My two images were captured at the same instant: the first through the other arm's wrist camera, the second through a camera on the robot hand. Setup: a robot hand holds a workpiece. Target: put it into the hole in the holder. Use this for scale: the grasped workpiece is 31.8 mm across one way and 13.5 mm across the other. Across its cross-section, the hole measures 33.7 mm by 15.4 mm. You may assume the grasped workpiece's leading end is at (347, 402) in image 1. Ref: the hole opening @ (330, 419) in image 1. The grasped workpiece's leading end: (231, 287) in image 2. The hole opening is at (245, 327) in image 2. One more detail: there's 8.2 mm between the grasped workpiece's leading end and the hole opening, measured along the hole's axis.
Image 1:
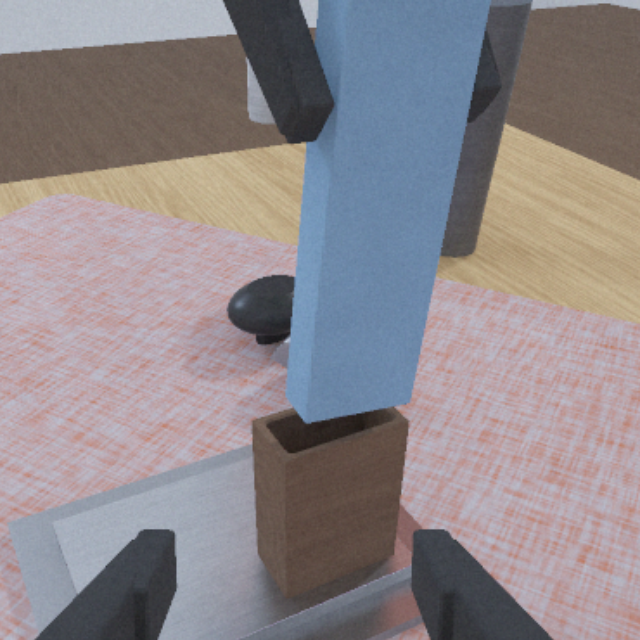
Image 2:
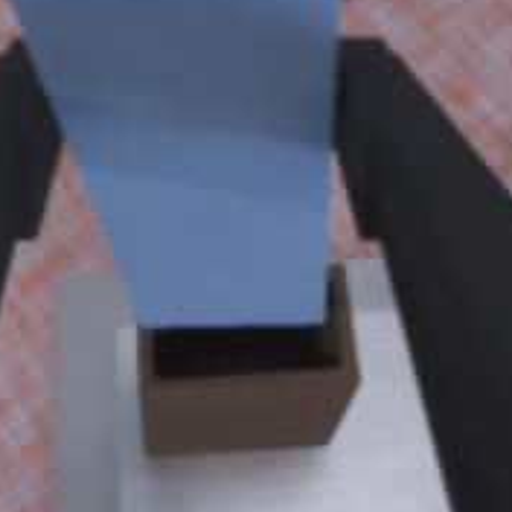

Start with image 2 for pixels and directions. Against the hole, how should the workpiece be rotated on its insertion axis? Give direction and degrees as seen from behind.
Anticlockwise 4°
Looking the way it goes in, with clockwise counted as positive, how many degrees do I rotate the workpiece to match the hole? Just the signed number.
-4
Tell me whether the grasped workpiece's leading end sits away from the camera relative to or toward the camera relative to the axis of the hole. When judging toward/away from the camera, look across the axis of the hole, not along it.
Away
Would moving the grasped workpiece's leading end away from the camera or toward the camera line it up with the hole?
Toward
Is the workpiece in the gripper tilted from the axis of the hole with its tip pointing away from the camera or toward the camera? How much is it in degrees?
1° away
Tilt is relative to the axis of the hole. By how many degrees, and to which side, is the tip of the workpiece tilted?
5° to the right
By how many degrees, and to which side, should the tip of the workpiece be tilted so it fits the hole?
5° to the left
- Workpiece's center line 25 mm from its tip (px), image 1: (359, 319)
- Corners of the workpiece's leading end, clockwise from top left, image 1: (288, 399), (385, 382), (406, 404), (306, 424)
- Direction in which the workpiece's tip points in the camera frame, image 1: [-0.08, 0.82, 0.57]
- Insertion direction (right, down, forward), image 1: [0.00, 0.80, 0.60]
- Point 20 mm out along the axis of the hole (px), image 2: (251, 292)
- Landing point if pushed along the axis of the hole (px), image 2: (229, 301)
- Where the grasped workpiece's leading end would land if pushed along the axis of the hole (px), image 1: (346, 426)
